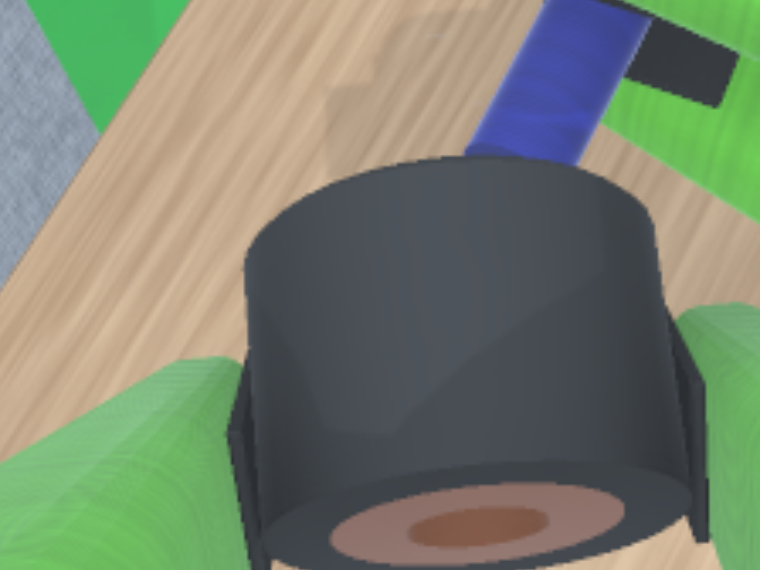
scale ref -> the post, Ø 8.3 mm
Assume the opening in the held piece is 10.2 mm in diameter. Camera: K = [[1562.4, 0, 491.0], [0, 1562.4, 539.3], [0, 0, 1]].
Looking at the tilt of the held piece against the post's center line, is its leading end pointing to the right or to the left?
Left
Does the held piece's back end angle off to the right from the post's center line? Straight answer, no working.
Yes
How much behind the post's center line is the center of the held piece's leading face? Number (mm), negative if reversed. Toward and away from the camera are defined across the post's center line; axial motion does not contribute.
-6
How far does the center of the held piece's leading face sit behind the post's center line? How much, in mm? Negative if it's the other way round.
-6
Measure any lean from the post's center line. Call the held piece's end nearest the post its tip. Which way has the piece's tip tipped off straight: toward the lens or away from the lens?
Away from the lens, by 8°.
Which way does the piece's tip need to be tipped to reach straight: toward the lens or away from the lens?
Toward the lens, by 8°.
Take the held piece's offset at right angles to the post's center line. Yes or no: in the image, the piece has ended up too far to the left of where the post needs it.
Yes
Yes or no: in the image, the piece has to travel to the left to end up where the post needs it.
No
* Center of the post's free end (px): (511, 176)
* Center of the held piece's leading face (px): (449, 251)
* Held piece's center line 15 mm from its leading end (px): (469, 447)
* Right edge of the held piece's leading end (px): (640, 254)
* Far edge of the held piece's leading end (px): (420, 331)
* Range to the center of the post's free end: 12.5 cm
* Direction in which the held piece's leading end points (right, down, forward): [-0.10, -0.96, 0.25]
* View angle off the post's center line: 65°
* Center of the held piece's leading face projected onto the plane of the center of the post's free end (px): (509, 136)
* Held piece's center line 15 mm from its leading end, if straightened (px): (355, 428)
